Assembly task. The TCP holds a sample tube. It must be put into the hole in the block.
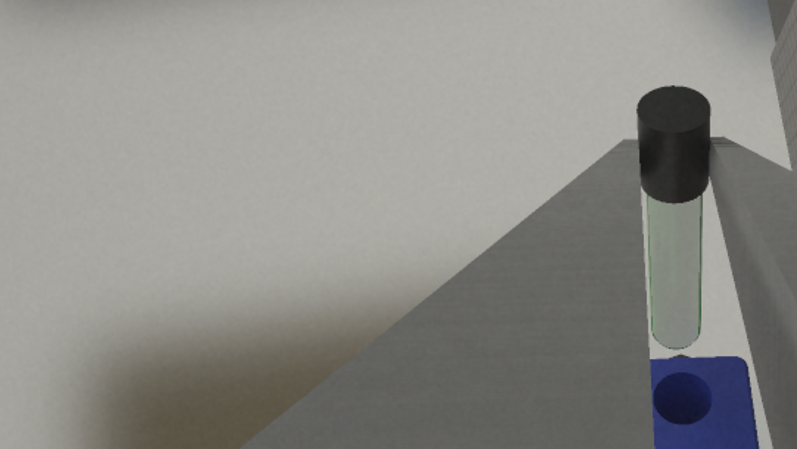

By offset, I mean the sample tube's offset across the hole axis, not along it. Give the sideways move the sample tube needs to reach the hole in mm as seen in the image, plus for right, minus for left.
+1.5 mm
